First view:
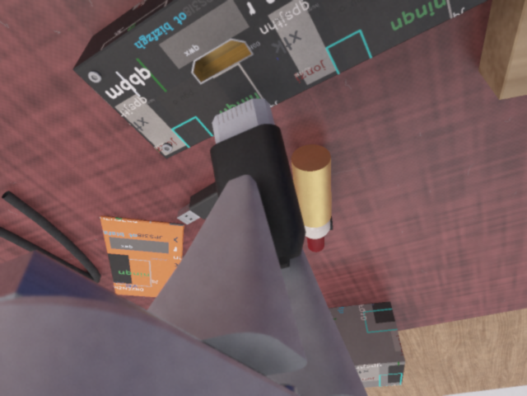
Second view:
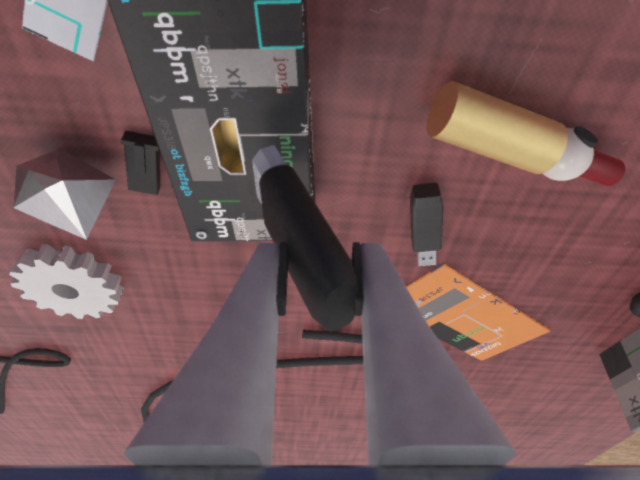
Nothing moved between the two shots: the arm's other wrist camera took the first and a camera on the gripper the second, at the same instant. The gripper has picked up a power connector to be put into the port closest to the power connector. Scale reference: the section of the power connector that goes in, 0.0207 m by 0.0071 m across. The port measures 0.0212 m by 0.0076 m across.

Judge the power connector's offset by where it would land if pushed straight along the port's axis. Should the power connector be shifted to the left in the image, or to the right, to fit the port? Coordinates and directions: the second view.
It should be shifted to the left.
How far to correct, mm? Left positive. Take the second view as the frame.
13 mm
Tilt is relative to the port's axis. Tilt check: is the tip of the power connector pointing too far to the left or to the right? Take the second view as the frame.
left
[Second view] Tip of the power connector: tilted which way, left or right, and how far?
25° to the left
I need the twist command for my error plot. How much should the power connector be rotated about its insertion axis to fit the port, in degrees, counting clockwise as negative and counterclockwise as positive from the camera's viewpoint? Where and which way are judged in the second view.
2°
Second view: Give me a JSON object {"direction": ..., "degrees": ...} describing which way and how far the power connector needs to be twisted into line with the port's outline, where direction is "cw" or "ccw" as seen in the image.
{"direction": "ccw", "degrees": 2}
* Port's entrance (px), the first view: [219, 59]
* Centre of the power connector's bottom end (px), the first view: [238, 111]
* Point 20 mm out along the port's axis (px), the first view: [215, 93]
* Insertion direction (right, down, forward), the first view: [-0.01, -0.75, 0.66]
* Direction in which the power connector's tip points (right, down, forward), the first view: [-0.20, -0.93, 0.31]
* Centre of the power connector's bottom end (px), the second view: [265, 174]
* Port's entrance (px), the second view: [227, 148]
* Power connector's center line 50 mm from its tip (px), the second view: [336, 301]
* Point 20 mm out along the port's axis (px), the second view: [217, 190]
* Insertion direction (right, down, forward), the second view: [0.02, -0.75, 0.66]
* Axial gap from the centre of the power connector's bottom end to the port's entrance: 13 mm
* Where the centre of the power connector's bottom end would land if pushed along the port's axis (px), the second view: [269, 148]
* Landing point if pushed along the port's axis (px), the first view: [239, 90]
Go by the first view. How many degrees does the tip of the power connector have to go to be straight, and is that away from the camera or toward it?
21°, away from the camera
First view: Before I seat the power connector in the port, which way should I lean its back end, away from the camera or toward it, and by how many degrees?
Toward the camera, by 21 degrees.
